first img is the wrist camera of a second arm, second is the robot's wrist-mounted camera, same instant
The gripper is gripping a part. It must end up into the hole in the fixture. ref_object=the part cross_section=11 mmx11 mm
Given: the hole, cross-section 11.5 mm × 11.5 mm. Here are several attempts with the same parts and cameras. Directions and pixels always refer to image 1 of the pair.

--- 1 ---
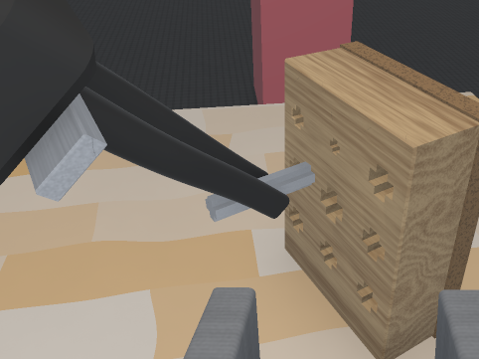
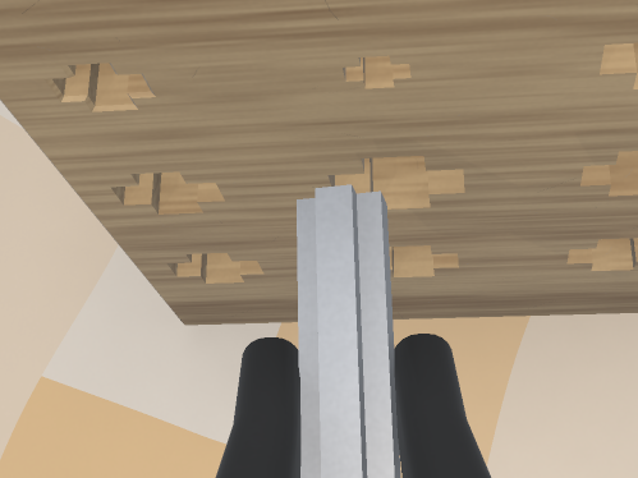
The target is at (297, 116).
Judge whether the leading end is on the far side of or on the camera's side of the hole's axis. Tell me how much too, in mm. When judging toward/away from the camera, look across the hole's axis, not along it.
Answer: Camera's side, 14.6 mm

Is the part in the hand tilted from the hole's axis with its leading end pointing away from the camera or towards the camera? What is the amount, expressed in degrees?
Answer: Away, 1°

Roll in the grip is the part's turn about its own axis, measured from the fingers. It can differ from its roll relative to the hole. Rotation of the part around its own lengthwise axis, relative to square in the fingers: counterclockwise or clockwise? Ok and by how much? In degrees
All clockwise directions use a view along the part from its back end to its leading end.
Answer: Counterclockwise, 11°

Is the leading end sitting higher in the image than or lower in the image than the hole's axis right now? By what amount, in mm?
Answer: Lower, 29.0 mm
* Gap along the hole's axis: 10.5 mm

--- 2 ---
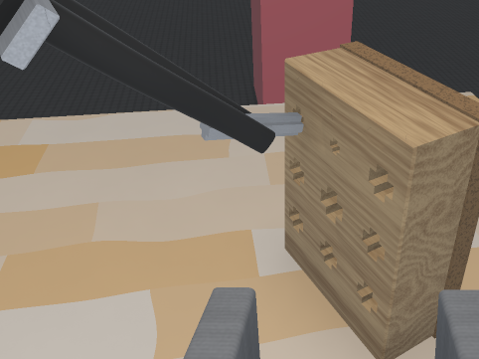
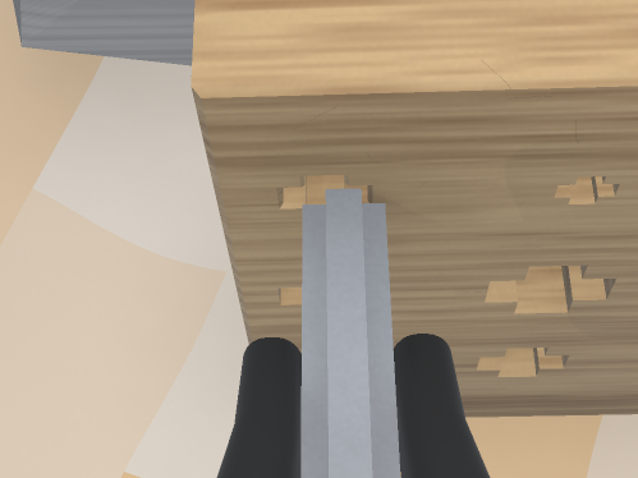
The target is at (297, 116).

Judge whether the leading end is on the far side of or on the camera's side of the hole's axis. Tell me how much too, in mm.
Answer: Camera's side, 0.7 mm

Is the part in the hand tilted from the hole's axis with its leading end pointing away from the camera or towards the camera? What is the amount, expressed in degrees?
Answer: Away, 6°

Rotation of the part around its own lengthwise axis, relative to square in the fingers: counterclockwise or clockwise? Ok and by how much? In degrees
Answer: 0°

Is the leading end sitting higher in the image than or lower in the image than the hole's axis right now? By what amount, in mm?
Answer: Lower, 3.5 mm
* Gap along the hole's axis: 1.4 mm

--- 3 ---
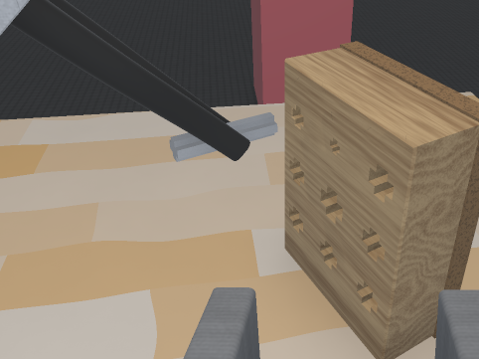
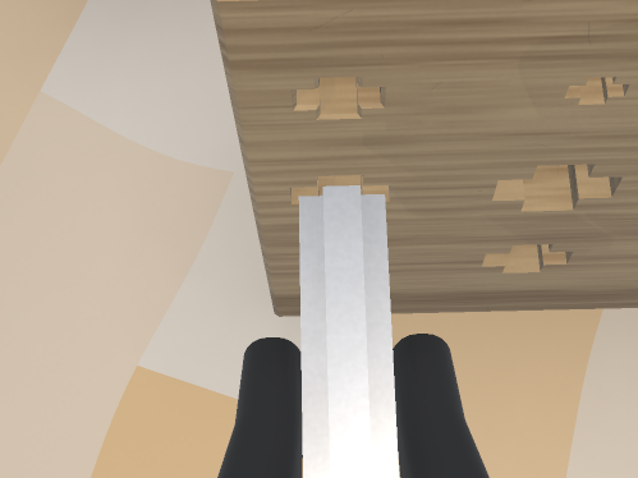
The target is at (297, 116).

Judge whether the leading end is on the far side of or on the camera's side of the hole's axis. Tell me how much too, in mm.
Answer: 0.0 mm

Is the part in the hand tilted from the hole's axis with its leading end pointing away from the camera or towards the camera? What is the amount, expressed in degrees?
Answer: 0°

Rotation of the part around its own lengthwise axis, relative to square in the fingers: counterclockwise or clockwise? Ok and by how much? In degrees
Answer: 0°

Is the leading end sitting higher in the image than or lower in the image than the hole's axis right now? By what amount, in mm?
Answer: 0.0 mm
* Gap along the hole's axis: 14.9 mm

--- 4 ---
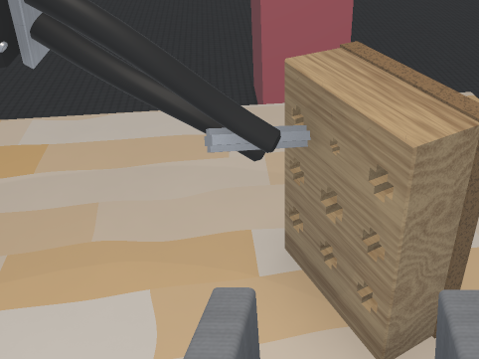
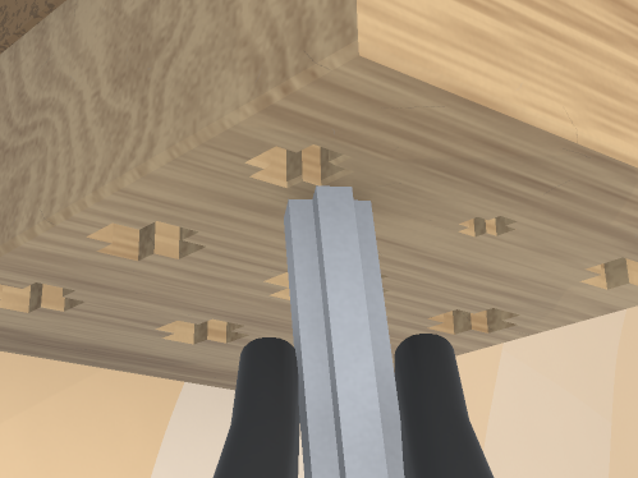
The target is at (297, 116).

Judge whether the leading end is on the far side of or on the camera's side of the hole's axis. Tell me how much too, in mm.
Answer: Camera's side, 4.9 mm

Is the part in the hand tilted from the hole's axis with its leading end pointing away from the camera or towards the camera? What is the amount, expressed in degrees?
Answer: Away, 2°

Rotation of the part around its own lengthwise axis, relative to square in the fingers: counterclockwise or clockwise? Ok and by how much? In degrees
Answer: Clockwise, 11°

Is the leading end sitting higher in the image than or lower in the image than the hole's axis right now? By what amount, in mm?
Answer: Lower, 10.7 mm
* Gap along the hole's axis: 1.3 mm

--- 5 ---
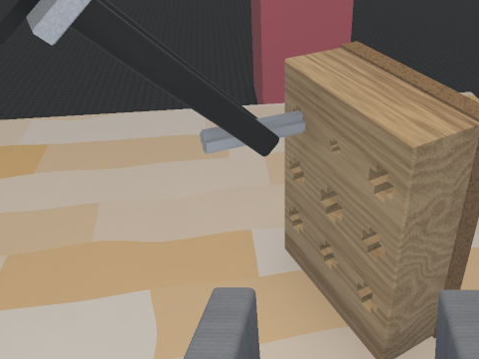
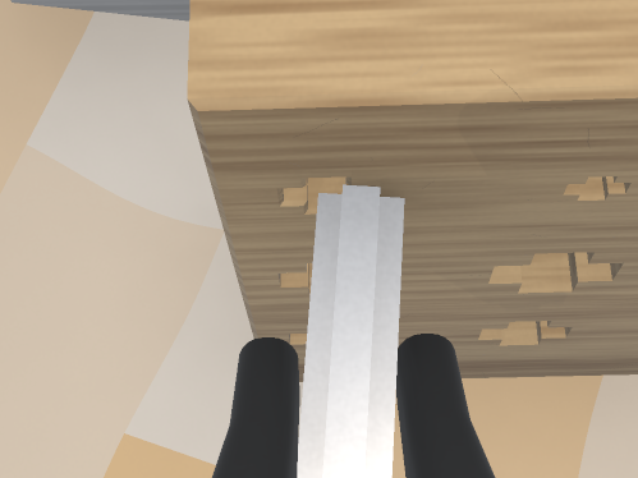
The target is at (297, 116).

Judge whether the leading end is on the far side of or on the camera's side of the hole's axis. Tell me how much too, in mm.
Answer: Camera's side, 3.4 mm

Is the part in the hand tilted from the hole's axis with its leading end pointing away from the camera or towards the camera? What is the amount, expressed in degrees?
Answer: Towards, 5°

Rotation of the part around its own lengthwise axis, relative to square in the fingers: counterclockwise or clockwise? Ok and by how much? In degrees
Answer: 0°

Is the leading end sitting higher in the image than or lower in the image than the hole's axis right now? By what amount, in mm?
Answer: Lower, 2.9 mm
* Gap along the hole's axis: 0.7 mm

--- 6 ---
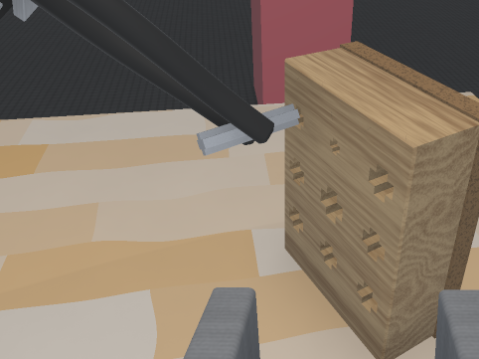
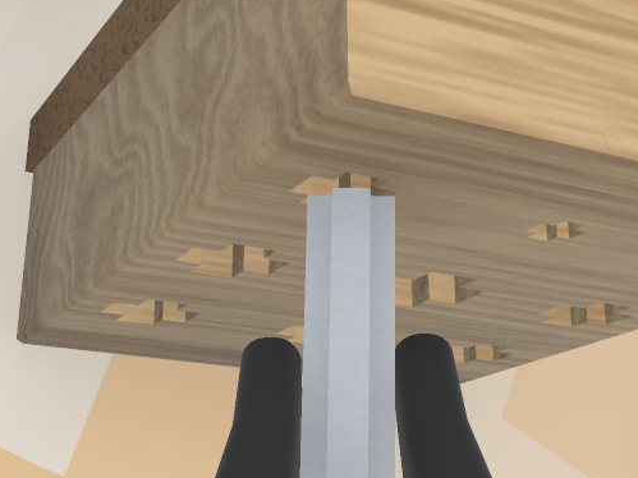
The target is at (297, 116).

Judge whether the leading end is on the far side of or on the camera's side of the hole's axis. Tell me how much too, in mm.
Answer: Camera's side, 1.0 mm

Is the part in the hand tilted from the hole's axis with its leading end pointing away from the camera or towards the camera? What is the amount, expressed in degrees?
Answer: Towards, 2°

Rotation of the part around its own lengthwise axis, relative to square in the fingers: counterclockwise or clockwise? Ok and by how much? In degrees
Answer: 0°

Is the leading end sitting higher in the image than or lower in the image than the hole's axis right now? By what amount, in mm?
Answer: Higher, 1.7 mm
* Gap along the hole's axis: 1.9 mm
